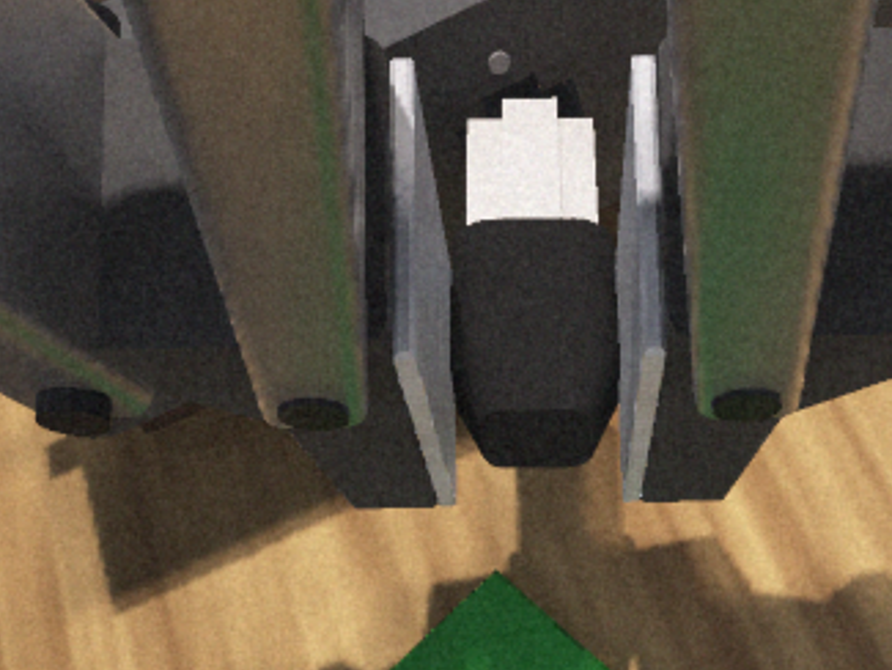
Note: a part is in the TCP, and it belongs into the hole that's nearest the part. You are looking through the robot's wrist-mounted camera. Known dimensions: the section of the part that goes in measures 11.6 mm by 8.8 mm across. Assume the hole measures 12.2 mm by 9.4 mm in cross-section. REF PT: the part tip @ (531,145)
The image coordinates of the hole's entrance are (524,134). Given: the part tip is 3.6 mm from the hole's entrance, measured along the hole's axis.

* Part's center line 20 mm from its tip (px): (534,308)
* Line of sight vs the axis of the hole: 41 deg
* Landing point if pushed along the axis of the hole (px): (519,122)
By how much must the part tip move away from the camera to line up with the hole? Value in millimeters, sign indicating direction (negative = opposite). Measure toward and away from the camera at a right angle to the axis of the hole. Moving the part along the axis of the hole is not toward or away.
1.6
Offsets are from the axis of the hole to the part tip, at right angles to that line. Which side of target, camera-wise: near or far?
Near.
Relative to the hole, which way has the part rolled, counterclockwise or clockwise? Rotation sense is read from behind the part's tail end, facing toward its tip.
Clockwise
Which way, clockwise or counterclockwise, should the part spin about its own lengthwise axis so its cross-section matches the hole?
Counterclockwise
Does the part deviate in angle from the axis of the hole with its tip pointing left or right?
Right
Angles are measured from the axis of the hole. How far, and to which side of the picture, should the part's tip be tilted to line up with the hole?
18° to the left
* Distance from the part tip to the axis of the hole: 1.6 mm
